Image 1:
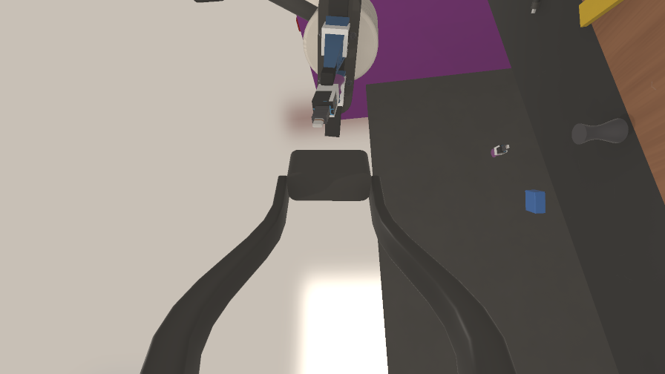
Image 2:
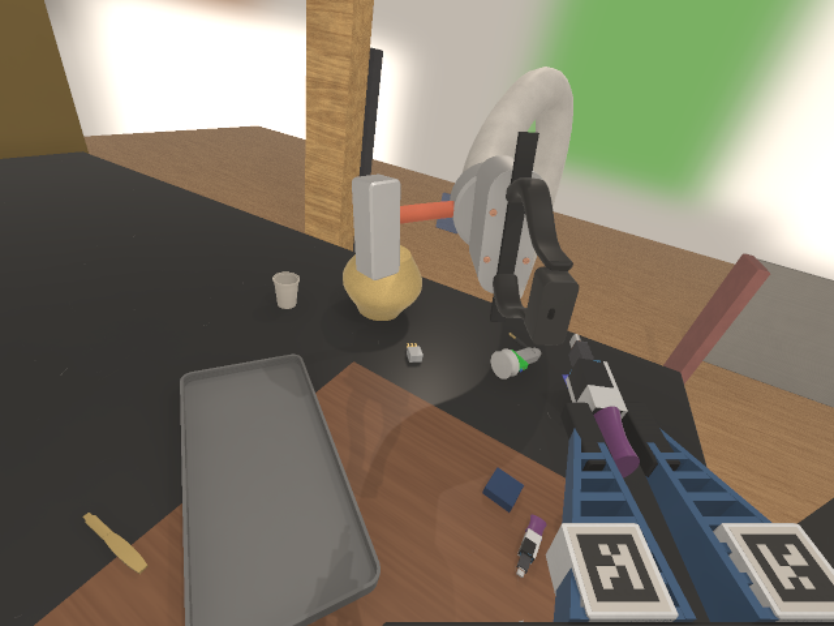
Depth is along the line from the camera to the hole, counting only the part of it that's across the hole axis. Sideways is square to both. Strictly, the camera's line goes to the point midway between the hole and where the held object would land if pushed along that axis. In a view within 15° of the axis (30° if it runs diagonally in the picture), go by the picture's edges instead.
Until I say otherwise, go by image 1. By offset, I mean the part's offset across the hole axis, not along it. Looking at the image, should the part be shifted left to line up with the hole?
No
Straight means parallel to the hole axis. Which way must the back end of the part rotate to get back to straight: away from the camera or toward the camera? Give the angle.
Away from the camera, 4°
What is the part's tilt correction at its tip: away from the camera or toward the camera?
The tip needs 4° toward the camera.
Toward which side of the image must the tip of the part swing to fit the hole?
Right
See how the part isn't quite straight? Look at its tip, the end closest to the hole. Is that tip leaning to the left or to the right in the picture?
Left
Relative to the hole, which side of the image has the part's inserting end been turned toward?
Left
